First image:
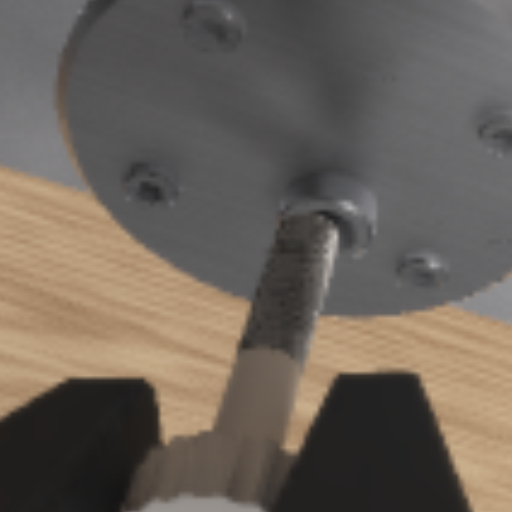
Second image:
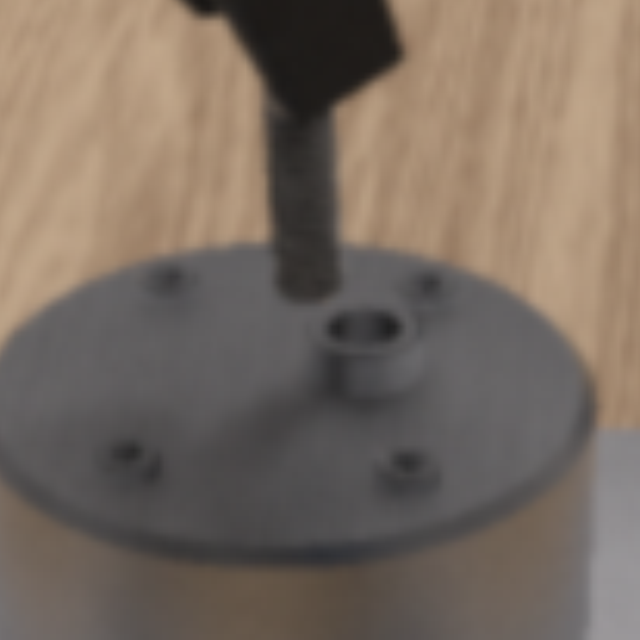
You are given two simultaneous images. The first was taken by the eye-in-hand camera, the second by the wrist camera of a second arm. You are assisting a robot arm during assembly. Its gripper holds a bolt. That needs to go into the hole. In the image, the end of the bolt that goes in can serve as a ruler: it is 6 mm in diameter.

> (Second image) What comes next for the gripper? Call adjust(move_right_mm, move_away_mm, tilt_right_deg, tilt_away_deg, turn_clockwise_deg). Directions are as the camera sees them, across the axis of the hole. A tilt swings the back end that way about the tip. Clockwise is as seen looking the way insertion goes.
adjust(4.5, 1.8, 2, 2, 0)
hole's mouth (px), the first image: (323, 232)
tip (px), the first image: (308, 233)
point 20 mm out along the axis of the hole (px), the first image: (286, 390)
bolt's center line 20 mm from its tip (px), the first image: (261, 393)
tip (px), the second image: (309, 287)
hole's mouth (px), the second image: (364, 327)
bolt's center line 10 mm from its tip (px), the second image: (303, 180)
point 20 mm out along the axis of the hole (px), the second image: (363, 110)
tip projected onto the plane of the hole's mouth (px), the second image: (310, 339)
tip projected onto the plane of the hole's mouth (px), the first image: (317, 198)
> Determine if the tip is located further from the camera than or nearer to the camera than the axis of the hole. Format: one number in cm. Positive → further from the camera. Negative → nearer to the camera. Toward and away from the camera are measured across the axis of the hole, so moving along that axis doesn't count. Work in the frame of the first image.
-0.46
